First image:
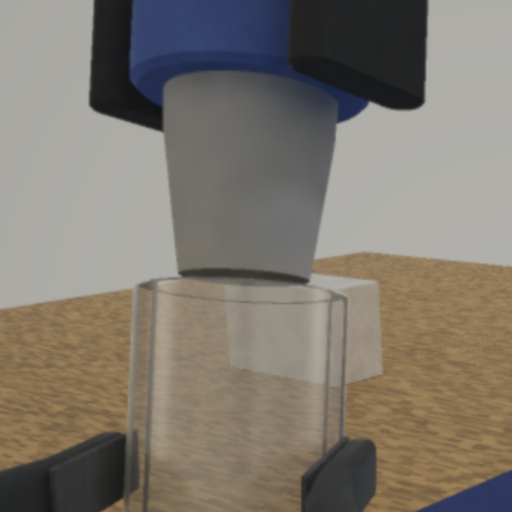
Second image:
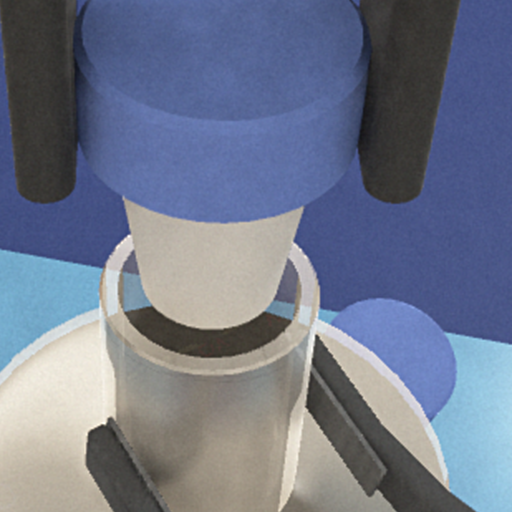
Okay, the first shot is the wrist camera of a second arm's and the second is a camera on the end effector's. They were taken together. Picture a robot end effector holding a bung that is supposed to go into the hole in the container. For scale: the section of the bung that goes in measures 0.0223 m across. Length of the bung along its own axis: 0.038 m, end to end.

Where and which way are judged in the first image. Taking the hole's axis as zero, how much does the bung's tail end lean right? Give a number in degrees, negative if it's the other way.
0
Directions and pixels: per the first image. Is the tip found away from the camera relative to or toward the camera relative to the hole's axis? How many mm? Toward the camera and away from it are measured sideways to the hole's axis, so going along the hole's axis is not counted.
0.0 mm
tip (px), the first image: (244, 278)
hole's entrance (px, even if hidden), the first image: (244, 291)
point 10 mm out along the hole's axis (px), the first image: (247, 217)
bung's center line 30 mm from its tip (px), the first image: (254, 56)
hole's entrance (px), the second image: (209, 286)
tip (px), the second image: (209, 277)
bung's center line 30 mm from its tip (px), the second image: (219, 90)
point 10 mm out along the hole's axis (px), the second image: (212, 230)
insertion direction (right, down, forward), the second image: [0.00, 0.68, 0.74]
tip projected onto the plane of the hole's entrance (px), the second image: (209, 286)
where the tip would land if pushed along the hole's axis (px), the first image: (244, 291)
